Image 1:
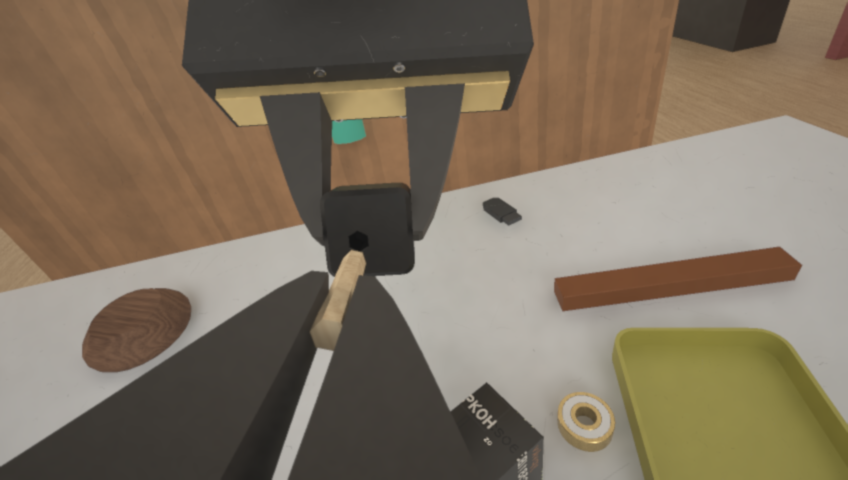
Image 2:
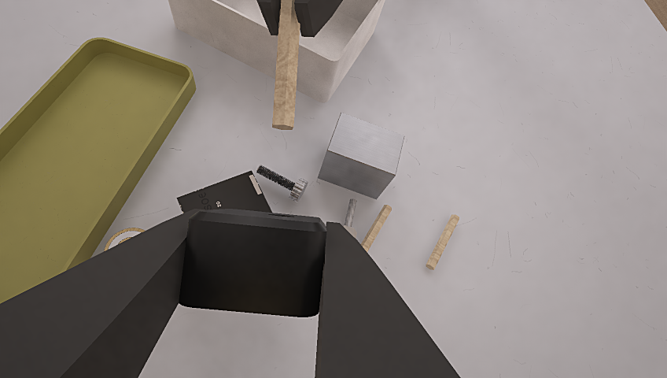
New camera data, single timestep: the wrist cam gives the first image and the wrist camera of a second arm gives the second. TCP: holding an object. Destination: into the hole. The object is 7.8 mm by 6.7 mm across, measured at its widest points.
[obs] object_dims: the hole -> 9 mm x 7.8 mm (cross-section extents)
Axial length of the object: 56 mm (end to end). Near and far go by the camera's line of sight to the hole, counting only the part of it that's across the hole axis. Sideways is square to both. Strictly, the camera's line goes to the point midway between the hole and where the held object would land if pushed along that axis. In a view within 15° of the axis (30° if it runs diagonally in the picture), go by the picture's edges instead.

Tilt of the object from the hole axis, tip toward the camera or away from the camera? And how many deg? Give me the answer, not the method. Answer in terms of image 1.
away, 1 degree
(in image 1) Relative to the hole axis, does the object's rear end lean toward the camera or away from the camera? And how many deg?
toward, 1 degree
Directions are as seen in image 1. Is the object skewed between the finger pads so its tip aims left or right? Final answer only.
left
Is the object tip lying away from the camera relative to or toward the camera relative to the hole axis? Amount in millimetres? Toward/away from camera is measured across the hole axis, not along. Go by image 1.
toward, 1.6 mm
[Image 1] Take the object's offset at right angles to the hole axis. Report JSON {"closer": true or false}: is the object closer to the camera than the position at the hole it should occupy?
{"closer": true}
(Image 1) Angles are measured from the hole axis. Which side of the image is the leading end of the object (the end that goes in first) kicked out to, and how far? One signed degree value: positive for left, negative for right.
2°
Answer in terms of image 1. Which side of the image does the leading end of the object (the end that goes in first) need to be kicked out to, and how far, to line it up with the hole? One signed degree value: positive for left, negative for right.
-2°
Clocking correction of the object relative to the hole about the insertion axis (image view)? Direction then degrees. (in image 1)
CW 12 deg
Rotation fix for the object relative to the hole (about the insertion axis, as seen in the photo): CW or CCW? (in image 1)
CW
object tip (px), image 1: x=354, y=260
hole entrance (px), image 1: x=358, y=241
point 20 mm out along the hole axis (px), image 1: x=350, y=254
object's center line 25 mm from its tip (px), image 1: x=345, y=285
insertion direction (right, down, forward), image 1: [-0.01, -0.22, 0.98]
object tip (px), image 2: x=282, y=127
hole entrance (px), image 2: x=281, y=215
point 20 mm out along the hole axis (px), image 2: x=288, y=154
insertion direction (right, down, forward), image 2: [-0.10, 0.99, -0.06]
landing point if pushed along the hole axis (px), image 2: x=273, y=214
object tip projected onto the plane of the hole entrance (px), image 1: x=364, y=241
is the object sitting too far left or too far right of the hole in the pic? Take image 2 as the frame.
too far left
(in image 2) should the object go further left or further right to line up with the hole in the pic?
further right
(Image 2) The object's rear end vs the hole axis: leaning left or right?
left
